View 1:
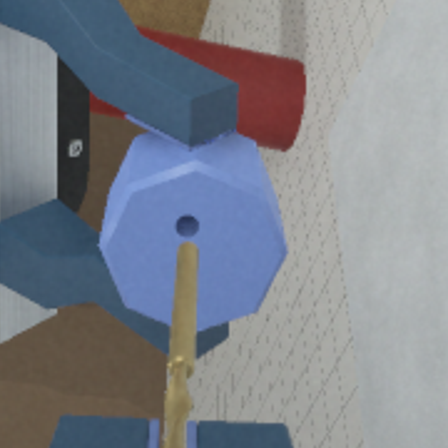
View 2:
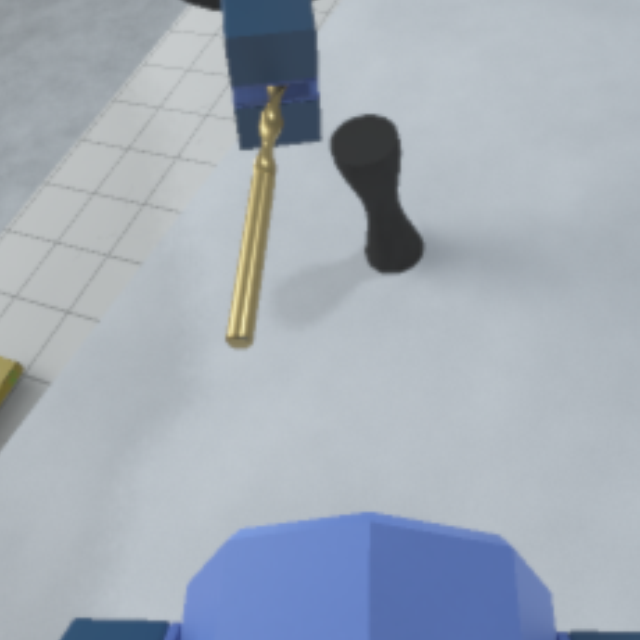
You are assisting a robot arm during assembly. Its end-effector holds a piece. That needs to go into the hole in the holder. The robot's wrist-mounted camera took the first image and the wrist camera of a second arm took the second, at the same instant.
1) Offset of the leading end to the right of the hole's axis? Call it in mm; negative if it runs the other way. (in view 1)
0.2

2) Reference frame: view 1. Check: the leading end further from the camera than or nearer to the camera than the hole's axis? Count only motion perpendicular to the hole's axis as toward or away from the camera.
nearer

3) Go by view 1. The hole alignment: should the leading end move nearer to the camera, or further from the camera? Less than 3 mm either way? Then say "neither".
further

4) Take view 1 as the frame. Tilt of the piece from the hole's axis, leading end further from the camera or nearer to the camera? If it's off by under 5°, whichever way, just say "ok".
ok

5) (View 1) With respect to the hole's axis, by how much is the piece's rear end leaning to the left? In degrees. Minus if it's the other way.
2

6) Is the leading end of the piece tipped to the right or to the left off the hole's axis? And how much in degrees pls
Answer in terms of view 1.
2° right
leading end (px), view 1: (188, 250)
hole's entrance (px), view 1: (187, 226)
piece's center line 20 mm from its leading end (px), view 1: (182, 344)
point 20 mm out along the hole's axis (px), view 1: (186, 296)
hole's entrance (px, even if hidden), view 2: (315, 568)
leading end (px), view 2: (238, 344)
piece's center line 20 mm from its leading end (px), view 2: (260, 204)
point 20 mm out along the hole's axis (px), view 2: (325, 375)
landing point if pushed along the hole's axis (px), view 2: (209, 565)
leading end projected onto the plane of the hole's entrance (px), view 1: (188, 174)

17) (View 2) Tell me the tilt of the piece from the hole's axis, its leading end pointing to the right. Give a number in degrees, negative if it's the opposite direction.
-1

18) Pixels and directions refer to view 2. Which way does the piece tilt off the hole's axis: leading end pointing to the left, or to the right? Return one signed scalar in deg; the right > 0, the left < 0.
-1
